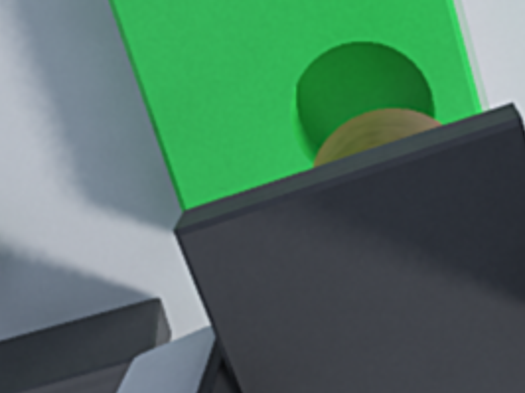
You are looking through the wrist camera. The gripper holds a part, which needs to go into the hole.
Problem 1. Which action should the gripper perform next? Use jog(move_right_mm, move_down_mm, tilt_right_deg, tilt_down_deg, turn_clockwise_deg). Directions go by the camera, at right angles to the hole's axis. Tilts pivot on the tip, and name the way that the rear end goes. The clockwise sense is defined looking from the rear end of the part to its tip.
jog(-3.7, -1.8, 0, 0, 0)
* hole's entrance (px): (362,113)
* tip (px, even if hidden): (392,187)
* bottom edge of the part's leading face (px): (392,250)
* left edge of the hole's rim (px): (290,113)
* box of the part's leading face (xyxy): [327, 122, 457, 250]
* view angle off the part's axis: 14 degrees
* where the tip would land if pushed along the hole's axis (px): (388,125)
